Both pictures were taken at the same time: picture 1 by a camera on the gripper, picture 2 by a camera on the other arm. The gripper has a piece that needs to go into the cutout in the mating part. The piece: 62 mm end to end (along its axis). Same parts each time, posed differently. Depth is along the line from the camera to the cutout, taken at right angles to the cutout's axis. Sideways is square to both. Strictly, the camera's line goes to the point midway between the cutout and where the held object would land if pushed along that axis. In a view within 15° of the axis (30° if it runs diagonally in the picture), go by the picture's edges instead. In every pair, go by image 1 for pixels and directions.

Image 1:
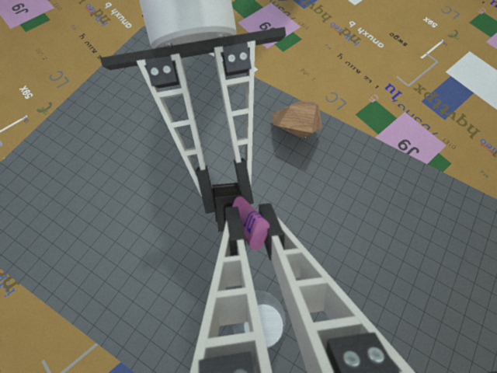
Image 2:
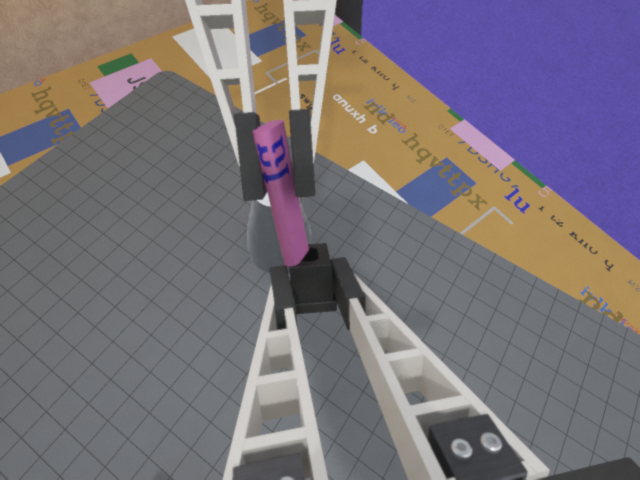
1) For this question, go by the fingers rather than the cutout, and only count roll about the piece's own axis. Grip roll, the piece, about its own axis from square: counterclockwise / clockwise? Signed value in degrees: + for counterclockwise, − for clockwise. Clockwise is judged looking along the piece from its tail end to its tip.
-26

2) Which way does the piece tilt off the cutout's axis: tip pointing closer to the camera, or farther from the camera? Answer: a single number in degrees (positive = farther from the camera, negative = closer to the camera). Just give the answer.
9

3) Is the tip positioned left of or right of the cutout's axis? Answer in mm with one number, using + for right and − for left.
6.7

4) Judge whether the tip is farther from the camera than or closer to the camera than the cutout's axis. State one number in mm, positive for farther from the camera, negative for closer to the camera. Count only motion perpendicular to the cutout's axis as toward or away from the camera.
-4.8

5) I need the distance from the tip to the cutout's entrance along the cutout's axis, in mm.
2.0 mm

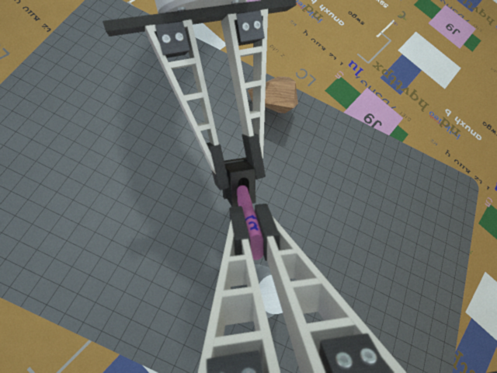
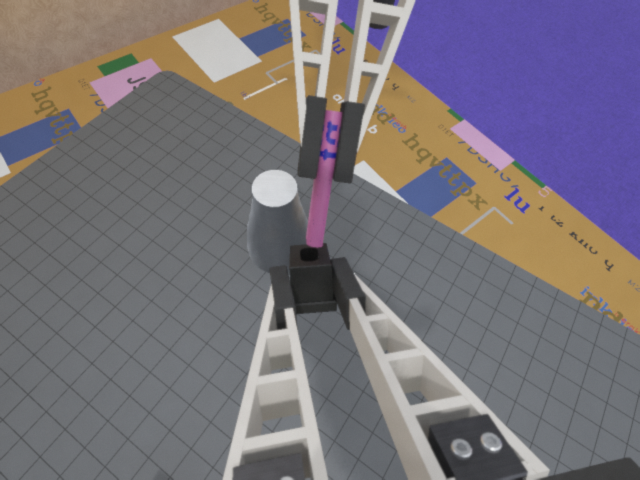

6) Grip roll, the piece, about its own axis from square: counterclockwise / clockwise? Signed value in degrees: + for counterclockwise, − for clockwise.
0

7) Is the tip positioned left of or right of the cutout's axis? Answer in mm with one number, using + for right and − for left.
-4.0

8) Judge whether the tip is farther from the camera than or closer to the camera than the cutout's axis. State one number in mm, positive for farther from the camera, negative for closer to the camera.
1.2

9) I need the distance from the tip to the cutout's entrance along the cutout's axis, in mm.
5.5 mm

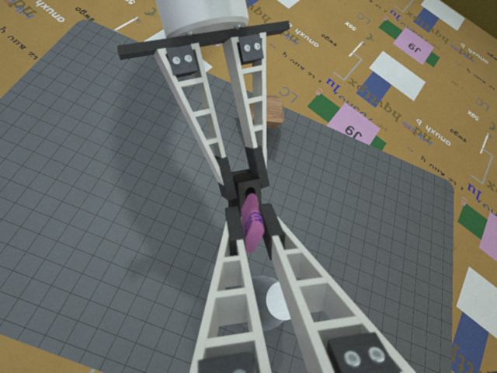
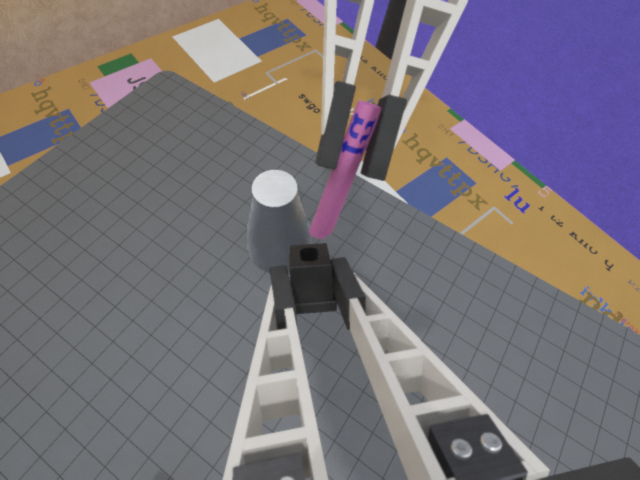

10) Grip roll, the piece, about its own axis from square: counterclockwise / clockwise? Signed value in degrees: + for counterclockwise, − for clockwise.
-27

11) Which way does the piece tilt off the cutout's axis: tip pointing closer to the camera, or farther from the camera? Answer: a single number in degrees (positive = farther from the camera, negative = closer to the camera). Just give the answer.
21

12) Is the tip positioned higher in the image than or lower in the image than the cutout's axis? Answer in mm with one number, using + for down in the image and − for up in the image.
4.3

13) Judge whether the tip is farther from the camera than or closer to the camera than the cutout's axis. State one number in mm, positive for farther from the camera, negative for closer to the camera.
-4.6

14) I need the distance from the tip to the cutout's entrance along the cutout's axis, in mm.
11.4 mm

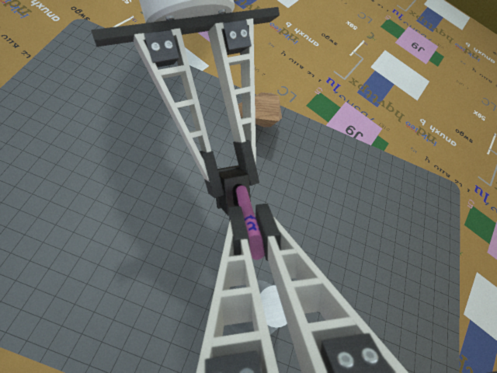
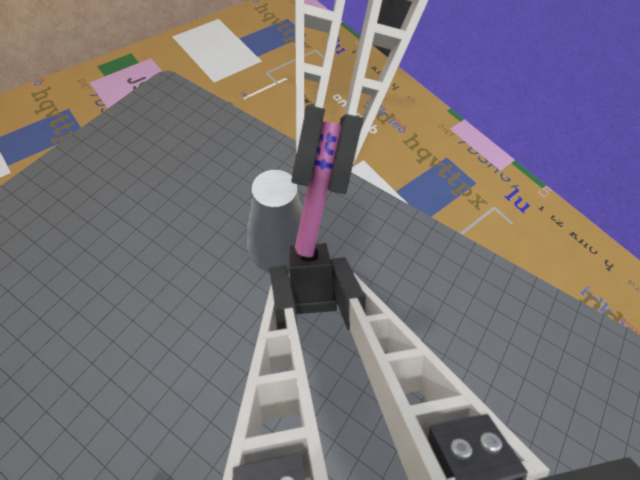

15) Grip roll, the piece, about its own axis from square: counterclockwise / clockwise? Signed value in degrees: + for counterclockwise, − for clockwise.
7

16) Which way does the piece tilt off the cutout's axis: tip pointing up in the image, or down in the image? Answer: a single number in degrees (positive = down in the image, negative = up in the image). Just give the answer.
-7

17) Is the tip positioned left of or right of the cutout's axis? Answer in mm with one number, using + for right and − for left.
2.7

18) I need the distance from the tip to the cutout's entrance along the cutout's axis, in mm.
1.6 mm

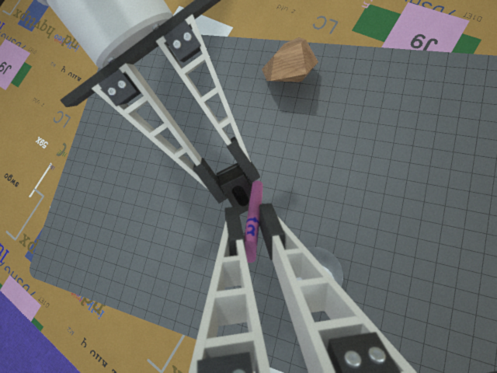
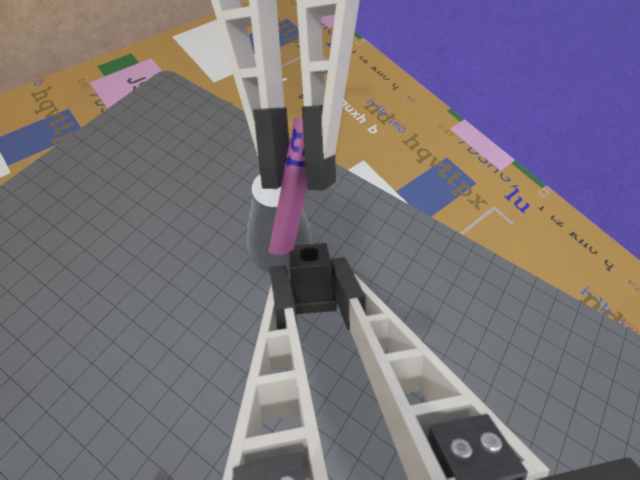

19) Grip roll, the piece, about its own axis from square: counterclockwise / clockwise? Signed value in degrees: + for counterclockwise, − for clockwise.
-2

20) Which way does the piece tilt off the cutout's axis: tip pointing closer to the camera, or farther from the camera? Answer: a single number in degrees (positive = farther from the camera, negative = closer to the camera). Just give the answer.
-4

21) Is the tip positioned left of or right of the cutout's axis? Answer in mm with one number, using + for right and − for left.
13.2

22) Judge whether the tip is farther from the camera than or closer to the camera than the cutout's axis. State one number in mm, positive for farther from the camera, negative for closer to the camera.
-2.1

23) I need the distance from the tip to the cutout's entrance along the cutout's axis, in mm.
3.5 mm

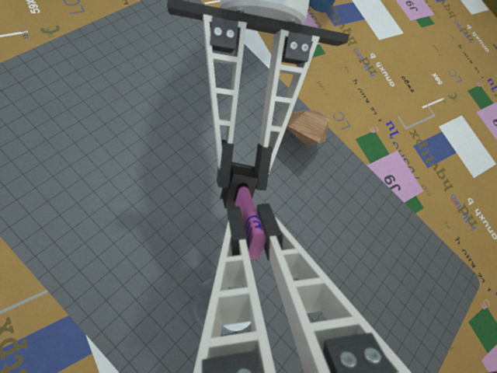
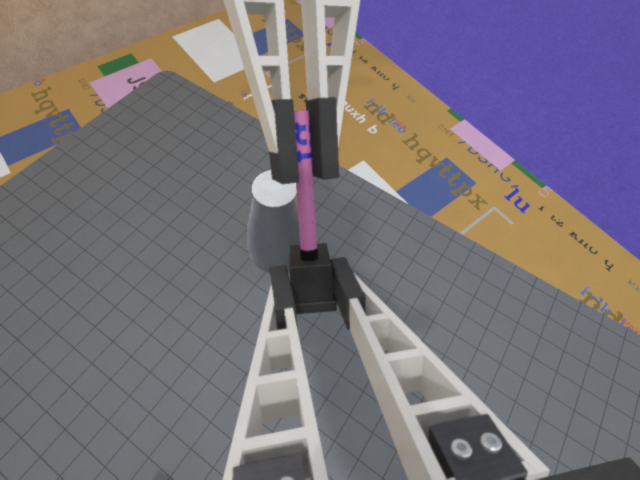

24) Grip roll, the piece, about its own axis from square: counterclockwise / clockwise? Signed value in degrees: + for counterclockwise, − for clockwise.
-18

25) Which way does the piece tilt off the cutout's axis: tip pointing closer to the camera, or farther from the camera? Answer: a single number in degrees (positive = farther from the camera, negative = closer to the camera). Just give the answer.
0

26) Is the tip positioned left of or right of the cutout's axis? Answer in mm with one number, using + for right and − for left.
-0.2

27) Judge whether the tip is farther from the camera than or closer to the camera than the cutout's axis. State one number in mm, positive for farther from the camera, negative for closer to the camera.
0.4

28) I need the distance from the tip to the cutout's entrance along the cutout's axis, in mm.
5.3 mm
